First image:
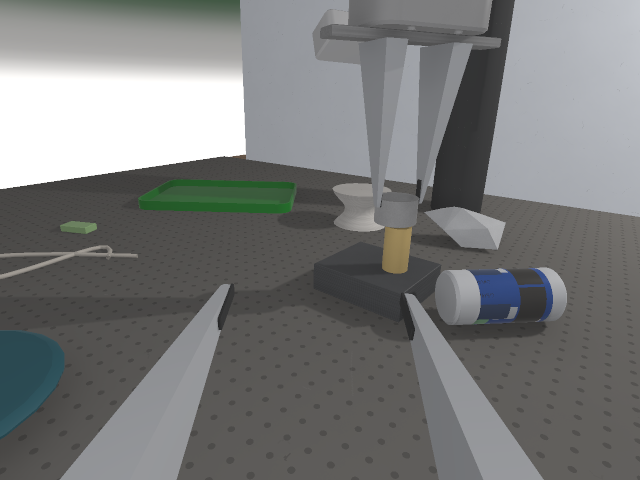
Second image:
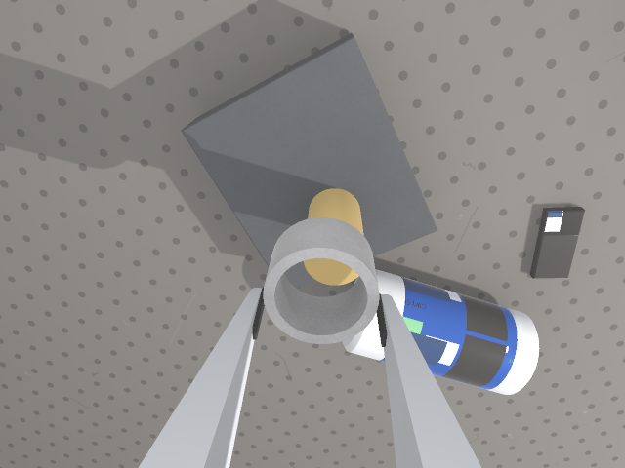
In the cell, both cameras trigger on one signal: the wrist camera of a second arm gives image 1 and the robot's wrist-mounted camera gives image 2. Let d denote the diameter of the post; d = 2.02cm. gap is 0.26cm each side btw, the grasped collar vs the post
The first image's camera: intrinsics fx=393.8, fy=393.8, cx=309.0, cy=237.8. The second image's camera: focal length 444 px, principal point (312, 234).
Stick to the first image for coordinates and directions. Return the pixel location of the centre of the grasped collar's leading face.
(394, 221)
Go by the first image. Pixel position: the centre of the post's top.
(398, 225)
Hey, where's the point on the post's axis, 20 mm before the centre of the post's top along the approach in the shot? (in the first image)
(401, 200)
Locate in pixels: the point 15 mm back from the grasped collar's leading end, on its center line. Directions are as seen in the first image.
(396, 202)
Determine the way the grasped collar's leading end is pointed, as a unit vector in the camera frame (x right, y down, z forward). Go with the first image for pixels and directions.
[-0.01, 0.94, 0.34]
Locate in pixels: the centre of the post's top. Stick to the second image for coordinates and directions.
(334, 258)
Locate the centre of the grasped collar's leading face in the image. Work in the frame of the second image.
(322, 263)
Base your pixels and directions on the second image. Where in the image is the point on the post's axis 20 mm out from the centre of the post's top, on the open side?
(335, 294)
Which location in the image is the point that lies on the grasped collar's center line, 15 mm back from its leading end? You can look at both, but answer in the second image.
(321, 289)
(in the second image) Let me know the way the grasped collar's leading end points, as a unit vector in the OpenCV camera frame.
[0.04, -0.44, 0.90]
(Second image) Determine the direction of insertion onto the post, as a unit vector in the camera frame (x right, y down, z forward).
[0.04, -0.45, 0.89]
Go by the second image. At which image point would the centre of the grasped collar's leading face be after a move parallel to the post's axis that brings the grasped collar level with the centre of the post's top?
(322, 257)
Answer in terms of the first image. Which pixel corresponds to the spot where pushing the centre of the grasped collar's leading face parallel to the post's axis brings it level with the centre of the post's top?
(394, 225)
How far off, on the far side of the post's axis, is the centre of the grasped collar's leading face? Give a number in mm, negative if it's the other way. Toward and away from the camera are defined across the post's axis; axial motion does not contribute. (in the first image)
-2
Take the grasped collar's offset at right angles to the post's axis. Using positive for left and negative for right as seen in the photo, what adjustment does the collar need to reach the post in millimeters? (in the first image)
-3 mm
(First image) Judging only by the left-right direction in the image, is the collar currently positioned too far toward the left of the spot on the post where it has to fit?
Yes
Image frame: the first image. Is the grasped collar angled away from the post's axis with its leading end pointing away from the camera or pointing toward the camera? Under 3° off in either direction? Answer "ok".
ok
